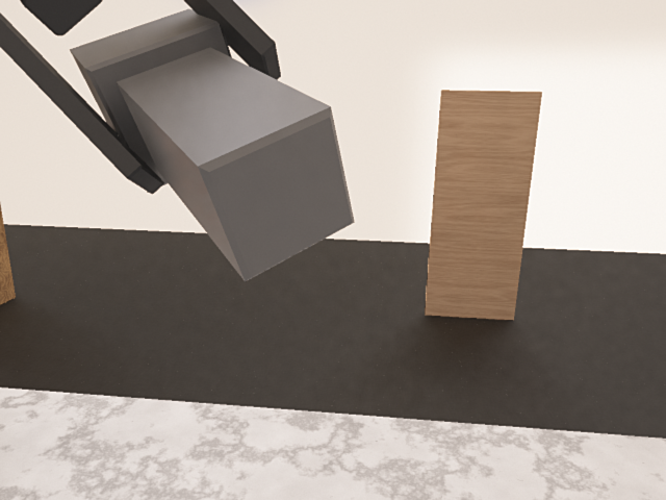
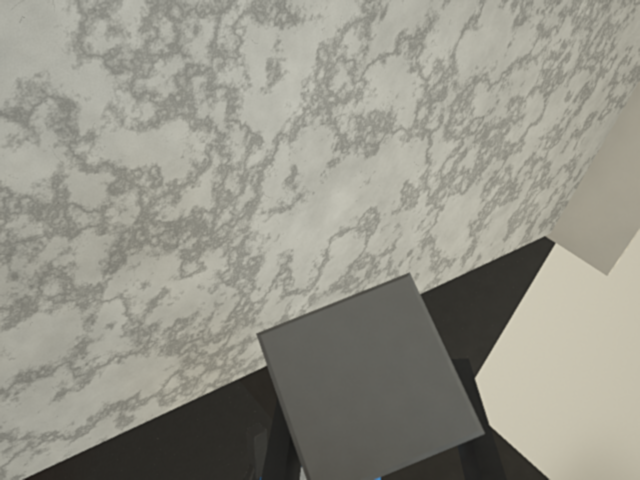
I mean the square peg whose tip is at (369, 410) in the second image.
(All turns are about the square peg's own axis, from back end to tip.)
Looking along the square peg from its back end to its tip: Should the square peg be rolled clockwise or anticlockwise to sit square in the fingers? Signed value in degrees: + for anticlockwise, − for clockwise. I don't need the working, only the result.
-20
